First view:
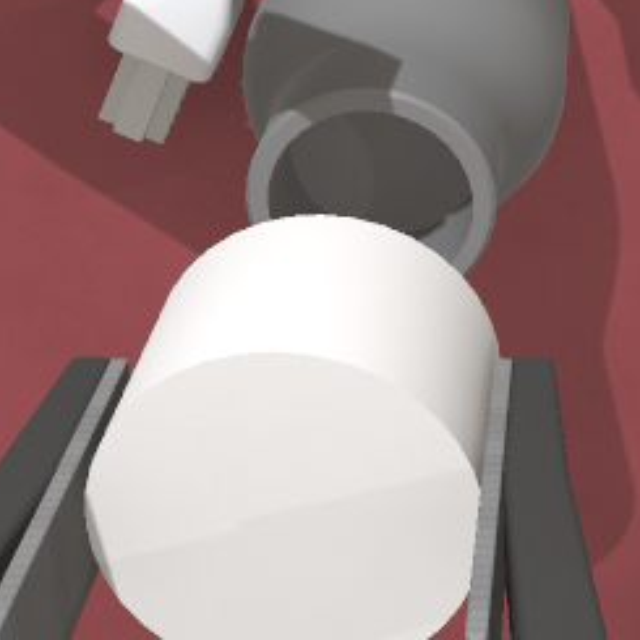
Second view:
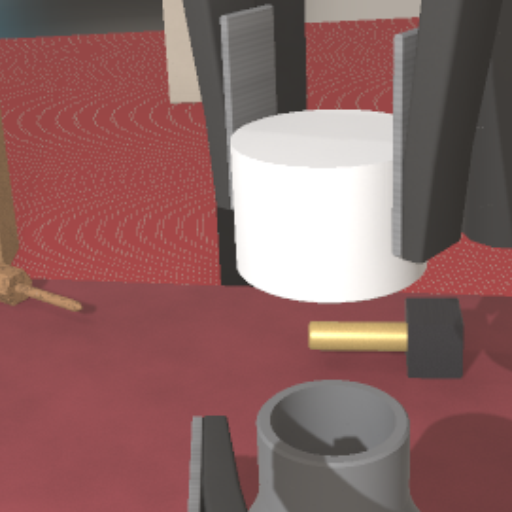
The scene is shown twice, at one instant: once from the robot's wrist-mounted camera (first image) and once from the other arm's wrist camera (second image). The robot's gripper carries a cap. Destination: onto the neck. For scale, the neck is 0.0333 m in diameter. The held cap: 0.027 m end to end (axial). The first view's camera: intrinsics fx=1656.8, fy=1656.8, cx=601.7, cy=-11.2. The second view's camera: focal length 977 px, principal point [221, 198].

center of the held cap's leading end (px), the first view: [328, 366]
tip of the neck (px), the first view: [370, 204]
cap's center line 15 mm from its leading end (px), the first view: [306, 448]
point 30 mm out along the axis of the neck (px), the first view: [336, 327]
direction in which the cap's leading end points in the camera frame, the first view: [0.00, -0.35, 0.94]
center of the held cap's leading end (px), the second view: [330, 261]
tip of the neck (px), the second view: [332, 418]
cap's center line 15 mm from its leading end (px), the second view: [329, 192]
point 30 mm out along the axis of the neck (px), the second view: [330, 294]
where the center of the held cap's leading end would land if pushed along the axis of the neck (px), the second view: [333, 417]
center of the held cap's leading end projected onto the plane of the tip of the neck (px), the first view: [371, 208]
